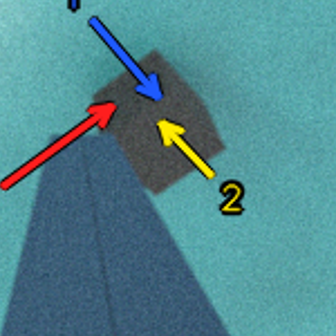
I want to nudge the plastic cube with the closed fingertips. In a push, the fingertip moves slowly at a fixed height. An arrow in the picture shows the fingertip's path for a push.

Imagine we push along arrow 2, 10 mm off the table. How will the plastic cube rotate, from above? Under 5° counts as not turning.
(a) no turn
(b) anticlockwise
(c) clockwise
a
